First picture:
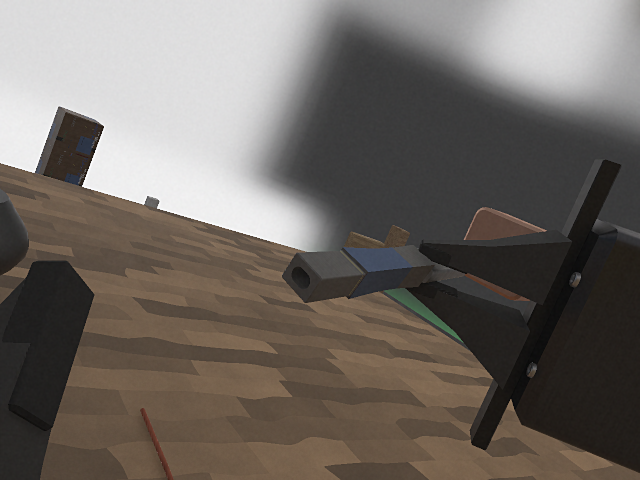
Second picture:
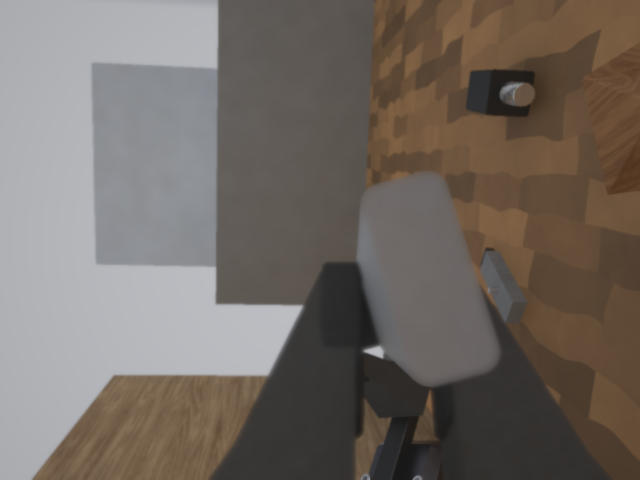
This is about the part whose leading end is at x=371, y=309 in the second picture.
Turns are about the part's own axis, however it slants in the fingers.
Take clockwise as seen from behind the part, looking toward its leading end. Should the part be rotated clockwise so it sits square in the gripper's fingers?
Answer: yes
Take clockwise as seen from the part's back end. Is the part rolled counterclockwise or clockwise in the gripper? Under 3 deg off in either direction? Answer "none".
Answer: counterclockwise
